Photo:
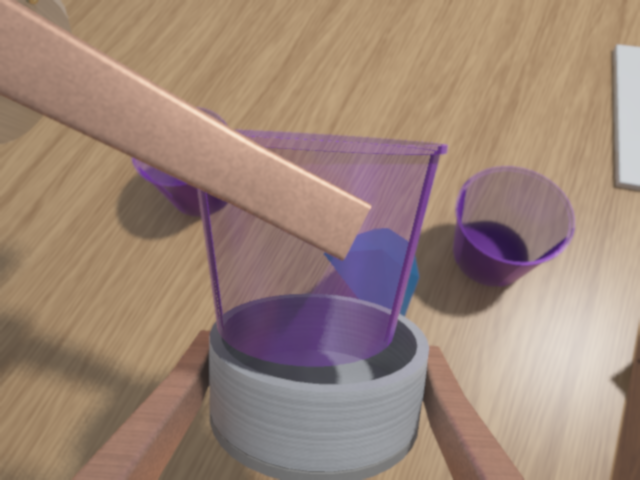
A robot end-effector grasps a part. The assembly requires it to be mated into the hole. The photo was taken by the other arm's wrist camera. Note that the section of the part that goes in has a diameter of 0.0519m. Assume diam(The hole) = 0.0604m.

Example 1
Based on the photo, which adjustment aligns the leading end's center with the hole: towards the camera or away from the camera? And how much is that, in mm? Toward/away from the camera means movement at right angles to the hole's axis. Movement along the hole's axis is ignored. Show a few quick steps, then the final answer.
Leading end at (306, 322), hole at (319, 332)
Gap along the axis ≈ 5.5 mm
Pushed straight in, it lands at (305, 339)
Its miss has a component of 8.2 px towards the camera
Scale that way ≈ 1.44 px/mm
Offset = 8.2 / 1.44 = 5.7 mm
Answer: away, 5.7 mm

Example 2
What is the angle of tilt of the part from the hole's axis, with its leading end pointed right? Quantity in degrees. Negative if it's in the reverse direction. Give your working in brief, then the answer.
Leading end at (306, 322)
50 mm back along its center line: (315, 152)
If it were straight, that would be at (315, 152)
The difference has a component of 0.0 px right
At about 3.67 px/mm, that's 0.0 / 3.67 = 0.0 mm
Its rear end leans asin(0.0 / 50) = 0° that way
Answer: 0

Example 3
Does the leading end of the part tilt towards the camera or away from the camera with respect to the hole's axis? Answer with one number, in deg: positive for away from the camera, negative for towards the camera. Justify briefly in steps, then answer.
If it were straight, the part would be seen about 66° from end-on
It's seen about 66° from end-on
Its rear end leans 66 - 66 = 0°
Answer: 0
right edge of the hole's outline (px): (415, 337)
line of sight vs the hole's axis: 65 degrees
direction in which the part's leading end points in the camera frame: [-0.06, 0.97, 0.24]
